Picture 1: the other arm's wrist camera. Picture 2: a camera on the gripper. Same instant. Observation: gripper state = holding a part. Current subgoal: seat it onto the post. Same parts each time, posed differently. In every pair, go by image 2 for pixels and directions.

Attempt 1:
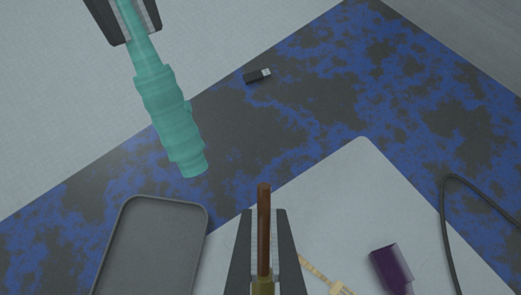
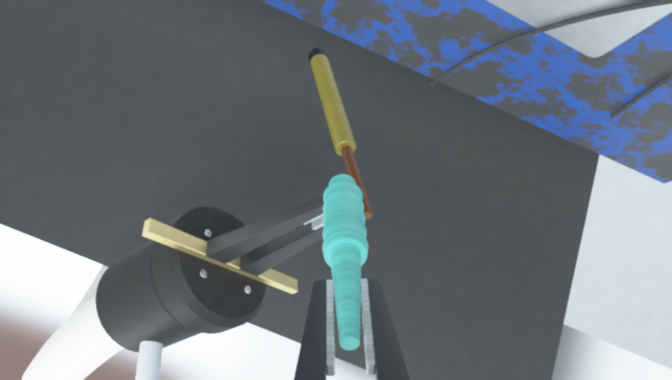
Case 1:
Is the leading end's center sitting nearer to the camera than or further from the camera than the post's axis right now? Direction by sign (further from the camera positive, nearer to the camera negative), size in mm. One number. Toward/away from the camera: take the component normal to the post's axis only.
-31

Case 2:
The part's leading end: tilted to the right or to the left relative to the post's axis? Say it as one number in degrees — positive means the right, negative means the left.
+6

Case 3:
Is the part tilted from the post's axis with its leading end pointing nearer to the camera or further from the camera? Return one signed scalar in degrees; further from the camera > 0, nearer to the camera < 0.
+19

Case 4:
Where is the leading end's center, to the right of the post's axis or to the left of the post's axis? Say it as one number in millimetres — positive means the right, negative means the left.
-7
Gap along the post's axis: 2 mm

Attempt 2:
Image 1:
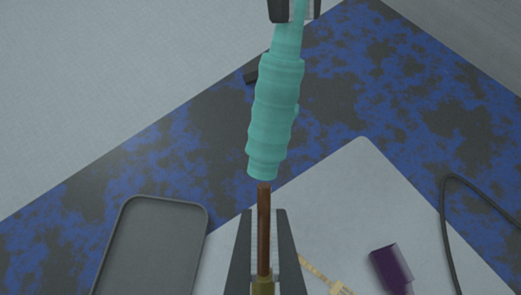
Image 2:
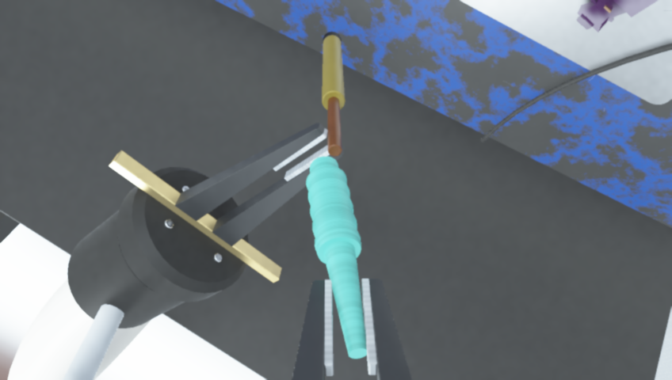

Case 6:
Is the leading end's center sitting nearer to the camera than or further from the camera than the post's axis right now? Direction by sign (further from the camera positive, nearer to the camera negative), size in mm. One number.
+3

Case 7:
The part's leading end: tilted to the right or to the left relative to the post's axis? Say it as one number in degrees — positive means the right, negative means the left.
-7

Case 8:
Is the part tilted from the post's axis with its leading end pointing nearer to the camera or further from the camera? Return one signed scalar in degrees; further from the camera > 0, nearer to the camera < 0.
-6

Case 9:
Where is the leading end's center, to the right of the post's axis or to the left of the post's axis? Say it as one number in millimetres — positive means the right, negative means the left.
-5
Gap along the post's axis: 8 mm
